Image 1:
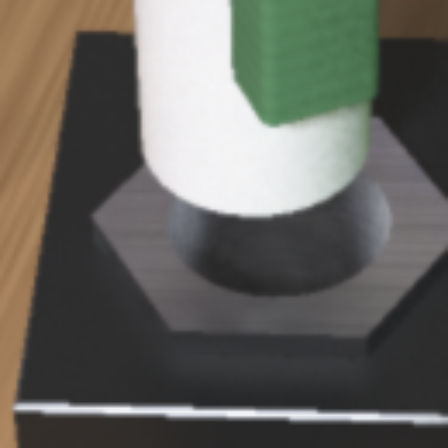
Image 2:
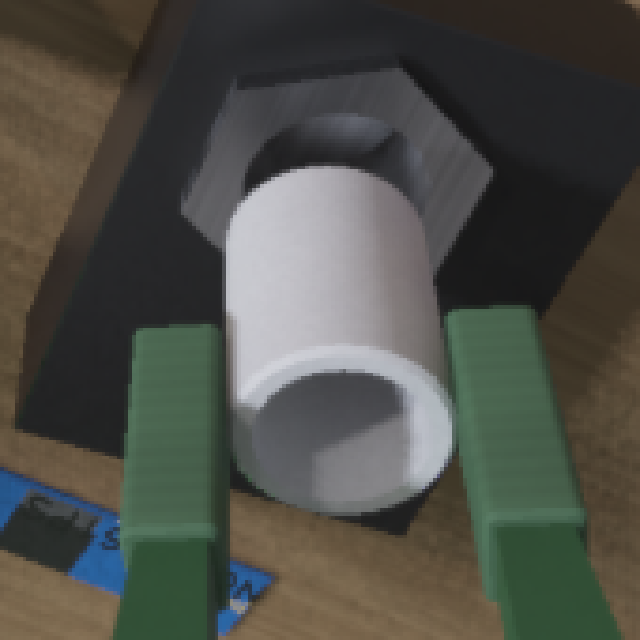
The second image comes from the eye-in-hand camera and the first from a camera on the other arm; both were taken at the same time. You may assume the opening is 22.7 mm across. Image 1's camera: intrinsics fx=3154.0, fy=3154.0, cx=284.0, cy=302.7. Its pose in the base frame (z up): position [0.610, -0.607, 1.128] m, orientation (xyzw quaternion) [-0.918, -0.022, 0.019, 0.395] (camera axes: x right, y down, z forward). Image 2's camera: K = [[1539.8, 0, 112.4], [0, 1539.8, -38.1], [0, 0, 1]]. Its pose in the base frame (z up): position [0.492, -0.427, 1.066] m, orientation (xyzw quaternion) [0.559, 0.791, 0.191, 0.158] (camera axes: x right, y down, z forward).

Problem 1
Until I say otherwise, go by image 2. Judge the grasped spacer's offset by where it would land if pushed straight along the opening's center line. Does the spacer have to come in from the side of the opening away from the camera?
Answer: No
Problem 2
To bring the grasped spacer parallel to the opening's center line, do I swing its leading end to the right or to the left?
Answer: left
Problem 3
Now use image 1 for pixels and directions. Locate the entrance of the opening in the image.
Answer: [278, 220]
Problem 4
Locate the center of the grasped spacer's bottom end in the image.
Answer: [256, 136]
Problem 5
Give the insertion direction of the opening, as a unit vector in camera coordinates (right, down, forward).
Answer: [0.02, 0.73, 0.69]
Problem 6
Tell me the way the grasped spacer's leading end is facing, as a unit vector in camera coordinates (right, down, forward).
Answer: [0.01, 0.71, 0.71]
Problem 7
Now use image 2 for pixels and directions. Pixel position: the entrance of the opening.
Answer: [335, 192]
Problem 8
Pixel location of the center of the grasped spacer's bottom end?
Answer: [325, 247]
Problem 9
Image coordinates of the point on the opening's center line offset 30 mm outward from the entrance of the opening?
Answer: [361, 367]
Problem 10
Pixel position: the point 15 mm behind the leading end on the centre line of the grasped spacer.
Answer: [333, 339]
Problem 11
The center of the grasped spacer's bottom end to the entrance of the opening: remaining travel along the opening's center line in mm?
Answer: 13.9 mm
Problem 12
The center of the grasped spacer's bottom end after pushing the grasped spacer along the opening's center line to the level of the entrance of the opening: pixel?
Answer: [315, 173]
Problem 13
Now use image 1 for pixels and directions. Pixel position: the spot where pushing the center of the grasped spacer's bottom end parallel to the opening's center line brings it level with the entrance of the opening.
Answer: [259, 242]
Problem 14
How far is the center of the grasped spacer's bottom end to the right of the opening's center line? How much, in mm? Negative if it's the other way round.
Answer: -2.0
